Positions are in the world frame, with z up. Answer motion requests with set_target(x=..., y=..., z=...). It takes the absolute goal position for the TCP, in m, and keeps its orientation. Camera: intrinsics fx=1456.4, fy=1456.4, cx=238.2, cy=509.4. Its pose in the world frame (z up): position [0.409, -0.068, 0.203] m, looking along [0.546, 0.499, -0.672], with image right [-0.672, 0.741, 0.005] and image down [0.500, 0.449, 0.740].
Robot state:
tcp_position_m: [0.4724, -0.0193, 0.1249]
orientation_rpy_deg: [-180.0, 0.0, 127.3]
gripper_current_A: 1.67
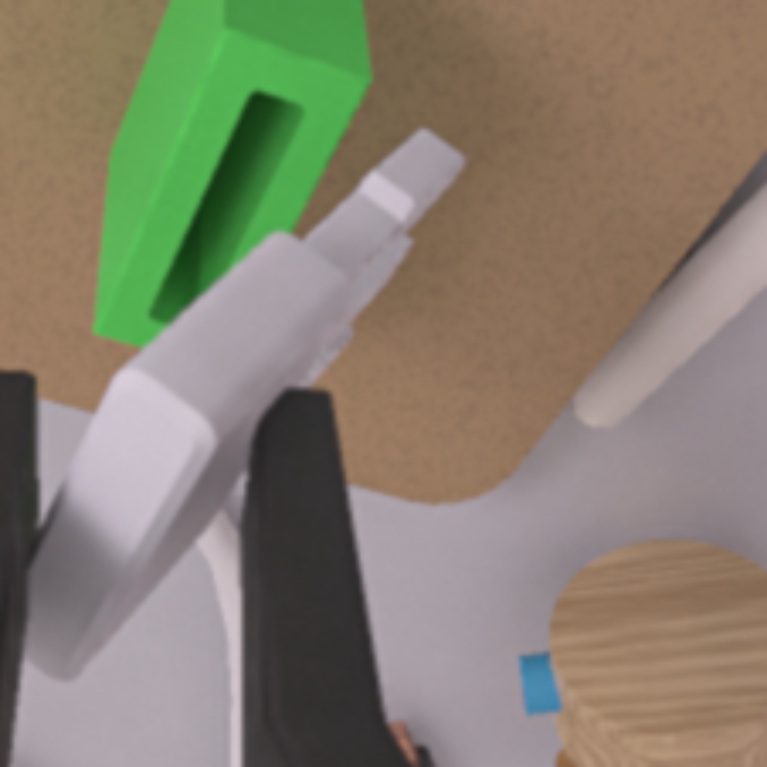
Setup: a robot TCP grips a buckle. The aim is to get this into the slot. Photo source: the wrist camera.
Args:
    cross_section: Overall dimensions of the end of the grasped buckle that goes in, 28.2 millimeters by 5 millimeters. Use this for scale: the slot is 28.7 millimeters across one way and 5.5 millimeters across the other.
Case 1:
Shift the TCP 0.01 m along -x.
set_target(x=0.4624, y=-0.0193, z=0.1249)

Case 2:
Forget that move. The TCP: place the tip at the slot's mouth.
set_target(x=0.4817, y=-0.0313, z=0.1225)
